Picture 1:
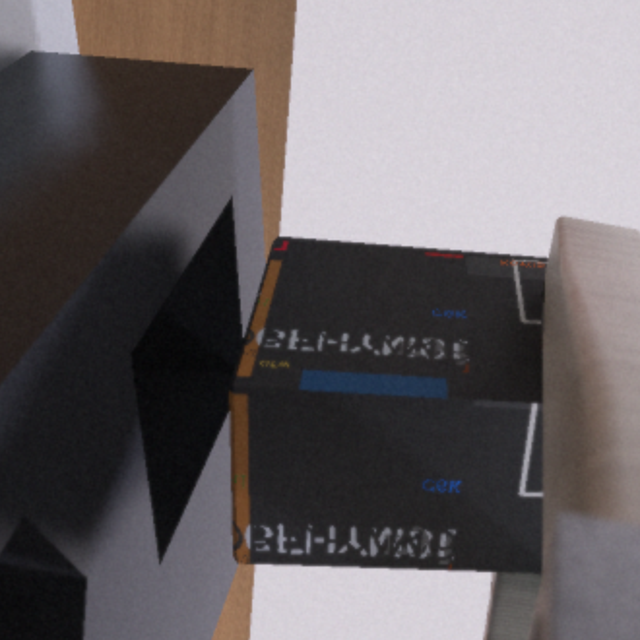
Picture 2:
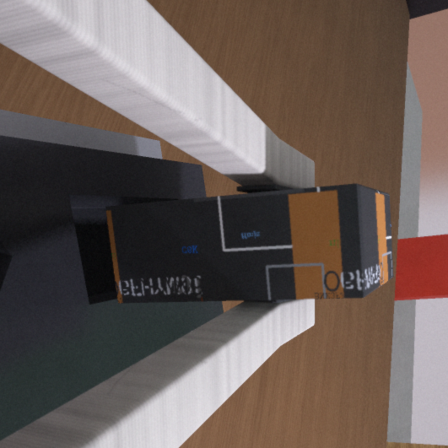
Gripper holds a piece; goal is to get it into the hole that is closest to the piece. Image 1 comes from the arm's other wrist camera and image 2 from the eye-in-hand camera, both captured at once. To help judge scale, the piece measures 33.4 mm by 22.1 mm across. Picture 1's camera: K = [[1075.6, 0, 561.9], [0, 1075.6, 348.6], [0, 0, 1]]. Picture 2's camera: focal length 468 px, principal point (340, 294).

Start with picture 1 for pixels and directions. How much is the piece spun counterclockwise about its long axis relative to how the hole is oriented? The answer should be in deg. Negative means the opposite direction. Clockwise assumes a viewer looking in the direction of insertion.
-1
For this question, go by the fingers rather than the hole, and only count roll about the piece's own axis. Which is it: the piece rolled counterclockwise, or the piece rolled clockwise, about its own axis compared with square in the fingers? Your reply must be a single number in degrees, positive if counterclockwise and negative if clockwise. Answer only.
3
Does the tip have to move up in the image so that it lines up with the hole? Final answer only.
Yes
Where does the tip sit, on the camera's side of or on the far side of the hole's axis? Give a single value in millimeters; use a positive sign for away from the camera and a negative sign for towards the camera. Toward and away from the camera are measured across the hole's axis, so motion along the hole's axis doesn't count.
0.8
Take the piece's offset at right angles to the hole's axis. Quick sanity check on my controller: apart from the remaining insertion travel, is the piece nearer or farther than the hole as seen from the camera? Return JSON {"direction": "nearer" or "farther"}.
{"direction": "farther"}
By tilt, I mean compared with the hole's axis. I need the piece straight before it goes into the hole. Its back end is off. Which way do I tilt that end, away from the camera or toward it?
Toward the camera.
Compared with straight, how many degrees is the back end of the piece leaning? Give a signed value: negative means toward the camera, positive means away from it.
+6°
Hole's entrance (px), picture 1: (198, 366)
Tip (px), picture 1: (254, 387)
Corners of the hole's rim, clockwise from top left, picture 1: (232, 195), (245, 374), (159, 566), (130, 354)
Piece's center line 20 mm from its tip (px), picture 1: (432, 398)
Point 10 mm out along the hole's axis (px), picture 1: (289, 372)
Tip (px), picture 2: (157, 251)
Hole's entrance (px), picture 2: (139, 245)
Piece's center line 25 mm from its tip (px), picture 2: (243, 246)
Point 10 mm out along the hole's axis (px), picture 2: (168, 241)
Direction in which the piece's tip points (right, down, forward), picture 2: [-0.96, 0.02, 0.28]
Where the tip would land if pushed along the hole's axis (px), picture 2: (139, 253)
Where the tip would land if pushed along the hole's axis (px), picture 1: (199, 384)
